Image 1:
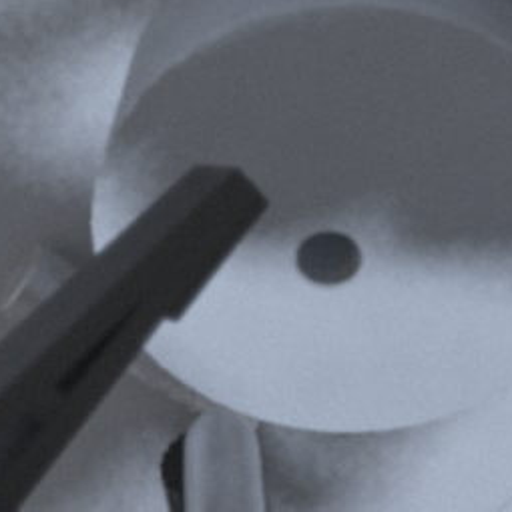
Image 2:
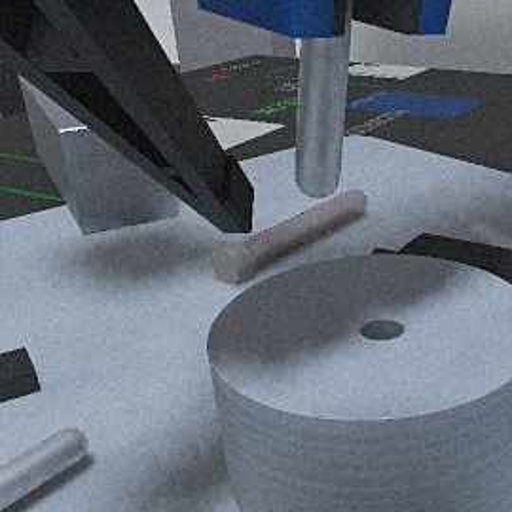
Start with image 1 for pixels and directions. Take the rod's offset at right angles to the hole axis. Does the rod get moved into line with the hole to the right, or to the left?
right
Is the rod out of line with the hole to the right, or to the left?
left
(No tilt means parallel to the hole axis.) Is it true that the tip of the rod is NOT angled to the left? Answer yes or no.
no
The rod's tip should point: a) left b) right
b
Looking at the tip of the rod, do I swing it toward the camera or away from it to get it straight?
Away
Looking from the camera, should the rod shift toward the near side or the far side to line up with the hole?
Far side
